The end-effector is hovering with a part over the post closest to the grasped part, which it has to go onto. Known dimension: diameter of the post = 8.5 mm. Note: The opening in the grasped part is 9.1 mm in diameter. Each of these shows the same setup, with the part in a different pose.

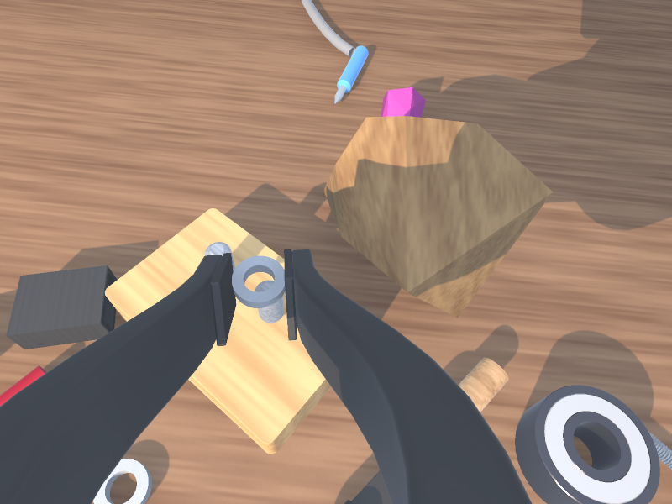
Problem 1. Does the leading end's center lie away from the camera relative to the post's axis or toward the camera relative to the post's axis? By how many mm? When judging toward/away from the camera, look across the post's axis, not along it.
Toward, 1 mm

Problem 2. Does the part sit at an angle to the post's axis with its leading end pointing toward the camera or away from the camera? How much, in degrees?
Away, 2°

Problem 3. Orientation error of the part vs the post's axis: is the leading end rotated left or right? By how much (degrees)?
Left, 2°
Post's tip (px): [267, 288]
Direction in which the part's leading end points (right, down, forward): [-0.08, 0.54, 0.84]
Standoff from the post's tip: 4 mm

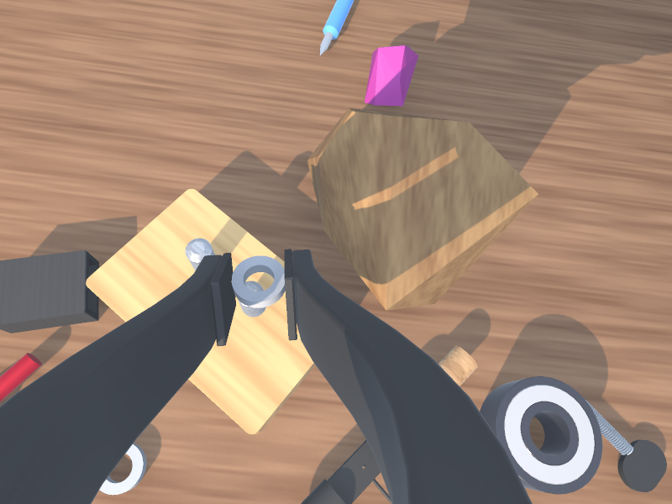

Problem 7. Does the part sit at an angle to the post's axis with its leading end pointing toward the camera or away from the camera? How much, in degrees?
Toward, 12°
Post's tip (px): [249, 291]
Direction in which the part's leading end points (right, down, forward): [-0.05, 0.56, 0.83]
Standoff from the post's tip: 7 mm
